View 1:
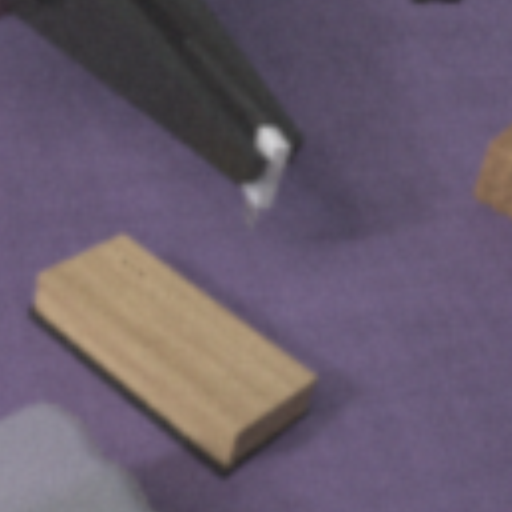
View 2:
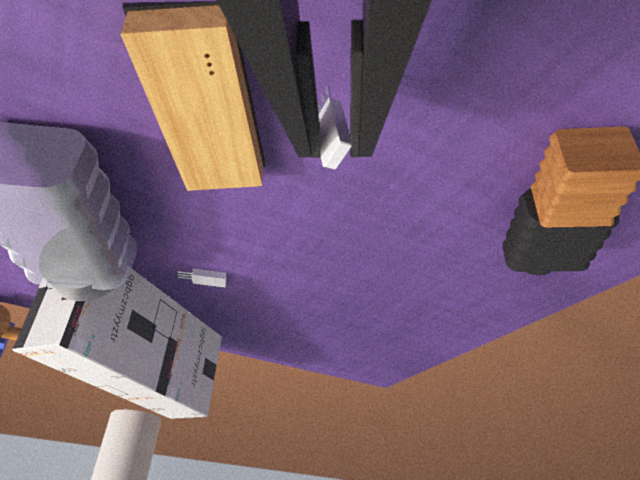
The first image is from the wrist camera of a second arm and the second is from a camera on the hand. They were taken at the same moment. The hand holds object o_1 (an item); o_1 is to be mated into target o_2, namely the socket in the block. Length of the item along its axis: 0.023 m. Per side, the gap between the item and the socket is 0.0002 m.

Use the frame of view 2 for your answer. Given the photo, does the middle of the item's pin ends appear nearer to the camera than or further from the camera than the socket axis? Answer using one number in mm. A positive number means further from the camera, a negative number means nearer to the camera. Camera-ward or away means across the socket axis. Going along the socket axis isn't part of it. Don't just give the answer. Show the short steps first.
View 2: leading end at [322, 94], socket at [209, 65]
View 1: leading end at [247, 224], socket at [134, 266]
Let g be the gap along the axis, d the offset away from view 2's camera, and s the offset to the right in view 2
s ≈ 29.8 mm
In view 2 it looks 0.6 mm out along the axis: 0.59 g + 0.79 d - 0.15 s = 0.6
In view 1 it looks 14.5 mm out along the axis: 0.79 g - 0.46 d + 0.4 s = 14.5
Solving: g = 4.9 mm, d = 2.8 mm
=> 2.8

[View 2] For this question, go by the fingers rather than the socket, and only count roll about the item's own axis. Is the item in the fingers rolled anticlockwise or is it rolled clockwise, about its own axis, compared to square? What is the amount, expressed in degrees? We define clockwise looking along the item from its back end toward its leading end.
29 degrees clockwise

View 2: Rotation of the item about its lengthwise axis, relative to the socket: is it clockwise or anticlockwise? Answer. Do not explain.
Clockwise

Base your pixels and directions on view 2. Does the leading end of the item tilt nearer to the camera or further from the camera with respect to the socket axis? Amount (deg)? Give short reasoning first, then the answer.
Leading end at [322, 94]
20 mm back along its center line: [335, 146]
If it were straight, that would be at [326, 147]
The difference has a component of 1.3 px nearer to the camera
At about 3.04 px/mm, that's 1.3 / 3.04 = 0.4 mm
Its back end leans asin(0.4 / 20) = 1° that way, so its leading end points further from the camera
=> 1 degree further

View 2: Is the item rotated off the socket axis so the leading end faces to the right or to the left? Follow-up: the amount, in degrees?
6 degrees left

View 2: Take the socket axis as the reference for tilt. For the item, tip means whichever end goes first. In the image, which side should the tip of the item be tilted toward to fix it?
Right

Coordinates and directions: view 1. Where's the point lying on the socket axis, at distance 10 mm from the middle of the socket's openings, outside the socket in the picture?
[140, 230]

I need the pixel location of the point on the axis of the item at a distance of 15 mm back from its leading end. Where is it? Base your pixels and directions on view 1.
[265, 168]

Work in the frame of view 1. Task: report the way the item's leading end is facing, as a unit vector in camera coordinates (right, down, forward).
[-0.25, 0.84, 0.47]

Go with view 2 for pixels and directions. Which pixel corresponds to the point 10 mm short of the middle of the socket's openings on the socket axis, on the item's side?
[206, 89]

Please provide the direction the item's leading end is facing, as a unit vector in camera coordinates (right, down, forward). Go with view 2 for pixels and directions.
[-0.15, -0.81, 0.56]

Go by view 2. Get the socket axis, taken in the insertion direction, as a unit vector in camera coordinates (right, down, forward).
[-0.04, -0.83, 0.56]

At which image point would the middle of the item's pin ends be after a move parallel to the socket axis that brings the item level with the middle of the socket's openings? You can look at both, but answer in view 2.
[322, 82]

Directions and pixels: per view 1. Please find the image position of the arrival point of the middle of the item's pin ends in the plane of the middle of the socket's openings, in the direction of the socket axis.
[243, 240]
